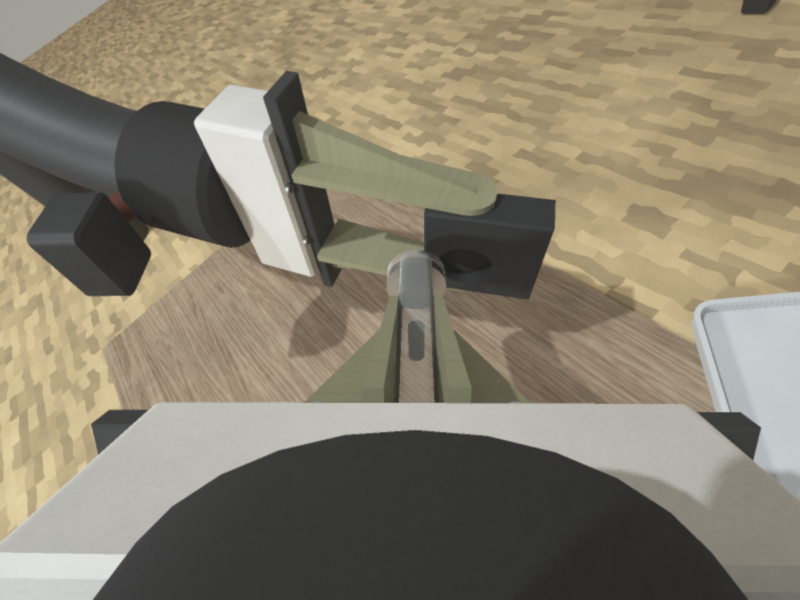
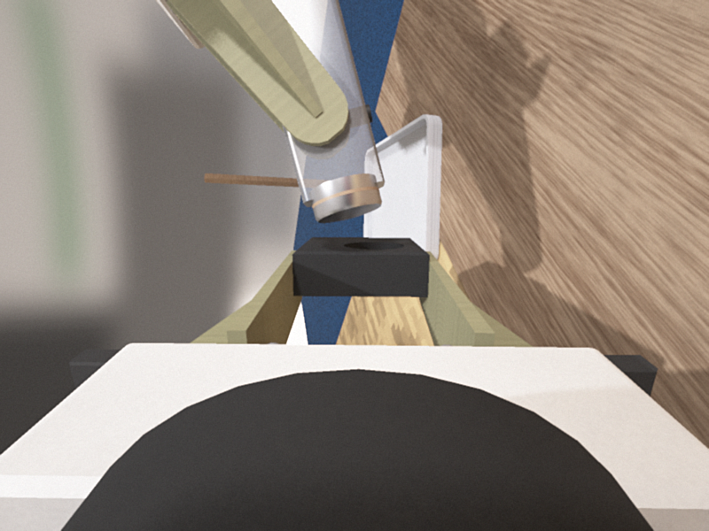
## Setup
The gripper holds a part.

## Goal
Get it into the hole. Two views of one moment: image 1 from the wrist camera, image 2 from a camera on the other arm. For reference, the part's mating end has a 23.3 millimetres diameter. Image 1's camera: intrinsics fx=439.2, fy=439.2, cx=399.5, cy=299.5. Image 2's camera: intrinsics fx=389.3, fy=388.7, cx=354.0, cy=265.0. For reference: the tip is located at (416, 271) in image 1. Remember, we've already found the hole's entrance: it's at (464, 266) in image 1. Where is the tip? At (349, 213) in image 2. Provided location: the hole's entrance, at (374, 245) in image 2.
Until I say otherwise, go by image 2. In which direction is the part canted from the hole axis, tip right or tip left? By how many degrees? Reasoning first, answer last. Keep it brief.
Tip at (349, 213)
50 mm back along its center line: (312, 72)
If it were straight, that would be at (350, 54)
The difference has a component of 40.1 px left
At about 3.04 px/mm, that's 40.1 / 3.04 = 13.2 mm
Its back end leans asin(13.2 / 50) = 15° that way, so its tip points right
Answer: 15 degrees right
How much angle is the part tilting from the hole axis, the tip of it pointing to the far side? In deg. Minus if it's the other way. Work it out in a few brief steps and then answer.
If it were straight, the part would be seen about 87° from end-on
It's seen about 99° from end-on
Its back end leans 99 - 87 = 12° to the far side, so its tip points to the near side
Answer: -12
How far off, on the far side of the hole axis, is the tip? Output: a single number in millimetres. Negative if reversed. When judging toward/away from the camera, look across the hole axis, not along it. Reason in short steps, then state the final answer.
Image 2: tip at (349, 213), hole at (374, 245)
Image 1: tip at (416, 271), hole at (464, 266)
Let g be the gap along the axis, d the offset away from image 2's camera, and s the offset to the right in image 2
s ≈ -8.9 mm
In image 2 it looks 10.6 mm out along the axis: 0.99 g + 0.12 d = 10.6
In image 1 it looks -19.1 mm across the axis (right is positive): 1.0 d + 0.02 s = -19.1
Solving: g = 13.0 mm, d = -18.9 mm
Answer: -18.9
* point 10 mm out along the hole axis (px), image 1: (461, 285)
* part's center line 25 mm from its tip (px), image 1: (416, 313)
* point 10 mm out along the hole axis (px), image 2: (374, 219)
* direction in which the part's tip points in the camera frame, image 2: [0.26, 0.97, -0.02]
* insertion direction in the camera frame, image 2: [0.00, 0.98, 0.18]
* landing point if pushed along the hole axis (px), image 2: (349, 252)
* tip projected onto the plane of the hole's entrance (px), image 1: (421, 247)
